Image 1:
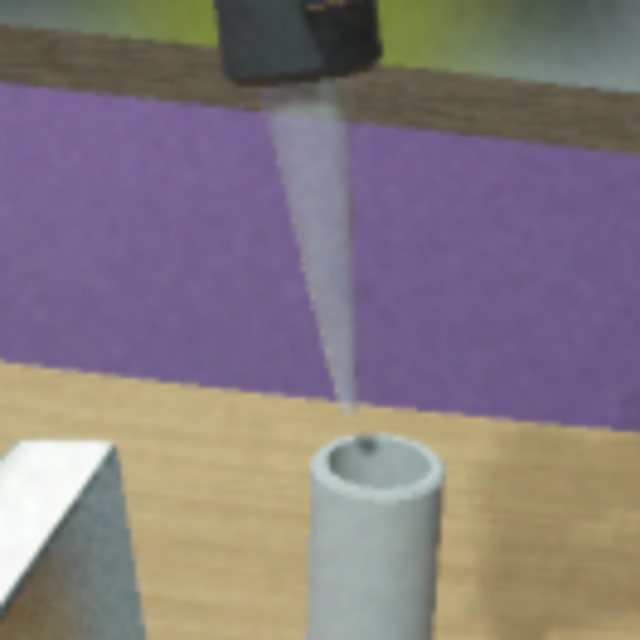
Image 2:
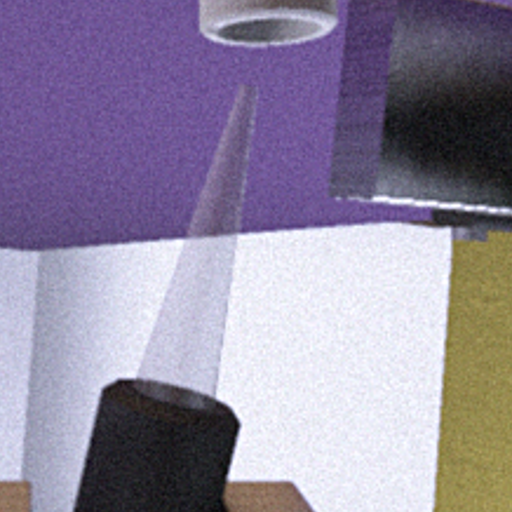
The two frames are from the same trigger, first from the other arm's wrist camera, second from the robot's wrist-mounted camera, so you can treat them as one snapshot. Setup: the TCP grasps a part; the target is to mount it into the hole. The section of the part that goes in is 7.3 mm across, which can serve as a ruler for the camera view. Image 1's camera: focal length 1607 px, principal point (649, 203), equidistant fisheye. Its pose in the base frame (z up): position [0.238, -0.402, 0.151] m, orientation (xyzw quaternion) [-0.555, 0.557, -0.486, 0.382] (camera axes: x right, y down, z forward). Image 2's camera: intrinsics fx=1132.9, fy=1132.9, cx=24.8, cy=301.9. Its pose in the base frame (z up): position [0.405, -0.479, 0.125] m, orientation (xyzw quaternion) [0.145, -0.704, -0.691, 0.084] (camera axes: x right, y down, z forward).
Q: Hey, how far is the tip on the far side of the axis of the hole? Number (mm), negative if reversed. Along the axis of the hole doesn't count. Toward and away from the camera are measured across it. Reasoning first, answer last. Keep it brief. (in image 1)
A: Image 1: tip at (350, 413), hole at (378, 463)
Image 2: tip at (249, 86), hole at (267, 31)
Let g be the gap along the axis, d the offset away from image 1's camera, and s the offset to the right in image 1
s ≈ -2.5 mm
In image 1 it looks 3.8 mm out along the axis: 0.88 g + 0.48 d + 0.01 s = 3.8
In image 2 it looks -1.5 mm across the axis (right is positive): -0.89 d + 0.47 s = -1.5
Solving: g = 4.1 mm, d = 0.4 mm
=> 0.4

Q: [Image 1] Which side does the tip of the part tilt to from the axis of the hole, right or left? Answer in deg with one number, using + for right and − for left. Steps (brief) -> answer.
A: Tip at (350, 413)
30 mm back along its center line: (300, 41)
If it were straight, that would be at (374, 50)
The difference has a component of 76.5 px left
At about 13.15 px/mm, that's 76.5 / 13.15 = 5.8 mm
Its back end leans asin(5.8 / 30) = 11° that way, so its tip points right
=> 11

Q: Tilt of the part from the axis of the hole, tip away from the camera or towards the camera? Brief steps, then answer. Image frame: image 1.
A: If it were straight, the part would be seen about 63° from end-on
It's seen about 73° from end-on
Its back end leans 73 - 63 = 10° away from the camera, so its tip points towards the camera
=> Towards
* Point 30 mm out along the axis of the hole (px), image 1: (403, 108)
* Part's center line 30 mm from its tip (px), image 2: (166, 425)
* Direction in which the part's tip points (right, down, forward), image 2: [0.22, -0.97, -0.14]
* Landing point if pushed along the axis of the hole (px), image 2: (249, 37)
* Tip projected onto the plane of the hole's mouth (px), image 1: (348, 458)
